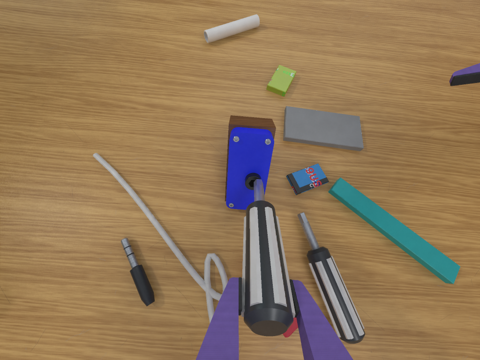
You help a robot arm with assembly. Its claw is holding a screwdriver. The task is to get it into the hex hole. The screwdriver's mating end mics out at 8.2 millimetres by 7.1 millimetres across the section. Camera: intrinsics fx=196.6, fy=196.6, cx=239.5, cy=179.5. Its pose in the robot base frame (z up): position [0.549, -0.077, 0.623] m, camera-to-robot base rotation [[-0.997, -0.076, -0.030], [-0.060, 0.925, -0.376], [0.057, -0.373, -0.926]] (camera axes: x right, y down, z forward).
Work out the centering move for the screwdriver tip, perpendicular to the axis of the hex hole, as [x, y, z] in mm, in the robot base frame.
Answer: [4.0, 1.7, -2.3]
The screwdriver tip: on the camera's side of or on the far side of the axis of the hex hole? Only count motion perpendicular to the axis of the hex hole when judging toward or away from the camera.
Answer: Camera's side
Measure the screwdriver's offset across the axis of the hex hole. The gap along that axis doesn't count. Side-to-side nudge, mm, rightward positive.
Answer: -4.5 mm
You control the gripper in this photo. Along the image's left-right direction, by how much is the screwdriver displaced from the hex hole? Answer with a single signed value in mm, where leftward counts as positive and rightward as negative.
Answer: -4.5 mm
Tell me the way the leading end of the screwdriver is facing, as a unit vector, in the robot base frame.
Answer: [-0.02, -0.82, -0.58]
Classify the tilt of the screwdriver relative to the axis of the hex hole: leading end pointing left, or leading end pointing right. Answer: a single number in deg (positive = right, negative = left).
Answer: 1
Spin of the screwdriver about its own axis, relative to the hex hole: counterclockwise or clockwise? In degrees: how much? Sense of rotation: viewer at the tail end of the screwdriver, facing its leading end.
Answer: Unclear from this view: somewhere between 18° clockwise and 13° counterclockwise. I'd look again from closer, or from another side.
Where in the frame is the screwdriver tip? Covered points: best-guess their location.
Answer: (258, 182)
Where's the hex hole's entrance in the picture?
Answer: (253, 183)
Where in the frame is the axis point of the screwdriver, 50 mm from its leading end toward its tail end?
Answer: (261, 223)
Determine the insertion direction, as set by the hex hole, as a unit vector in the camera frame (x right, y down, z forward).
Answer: [0.02, -0.54, 0.84]
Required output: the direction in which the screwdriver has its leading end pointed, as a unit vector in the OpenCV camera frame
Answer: [0.04, -0.54, 0.84]
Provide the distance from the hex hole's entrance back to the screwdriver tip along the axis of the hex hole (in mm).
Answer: 1.5 mm
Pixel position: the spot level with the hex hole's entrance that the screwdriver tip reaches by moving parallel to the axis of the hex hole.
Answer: (258, 181)
